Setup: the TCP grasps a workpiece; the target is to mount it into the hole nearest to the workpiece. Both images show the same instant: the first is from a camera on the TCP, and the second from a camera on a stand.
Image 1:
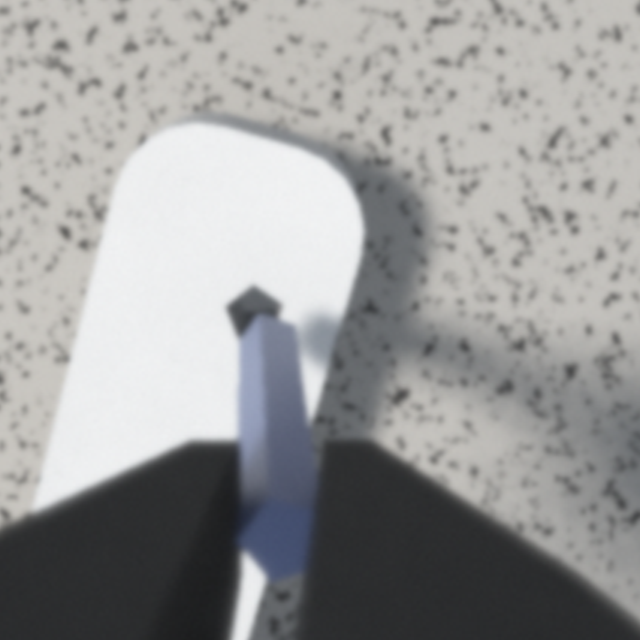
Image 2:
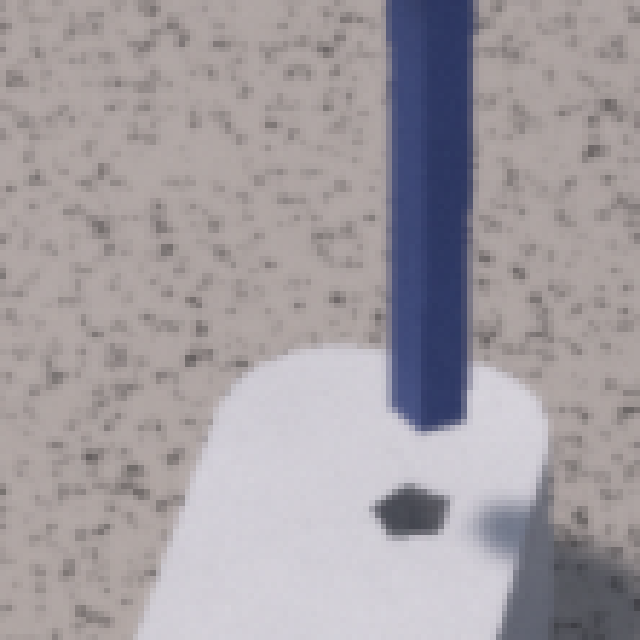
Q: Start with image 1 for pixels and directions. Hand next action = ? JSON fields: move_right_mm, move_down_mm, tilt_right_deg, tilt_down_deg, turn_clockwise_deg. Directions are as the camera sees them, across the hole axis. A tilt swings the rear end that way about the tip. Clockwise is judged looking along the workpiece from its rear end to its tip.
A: {"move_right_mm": -2.6, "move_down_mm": -0.8, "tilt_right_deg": -3, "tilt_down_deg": -2, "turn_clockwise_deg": 16}
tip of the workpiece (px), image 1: (270, 342)
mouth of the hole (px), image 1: (254, 314)
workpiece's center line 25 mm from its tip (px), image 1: (273, 394)
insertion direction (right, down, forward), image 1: [-0.02, -0.24, 0.97]
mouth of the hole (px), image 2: (412, 512)
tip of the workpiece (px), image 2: (431, 406)
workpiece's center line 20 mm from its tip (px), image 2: (432, 252)
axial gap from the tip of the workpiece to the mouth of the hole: 14.9 mm
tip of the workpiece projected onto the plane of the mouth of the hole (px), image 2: (438, 515)
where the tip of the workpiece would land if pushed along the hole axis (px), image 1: (273, 320)
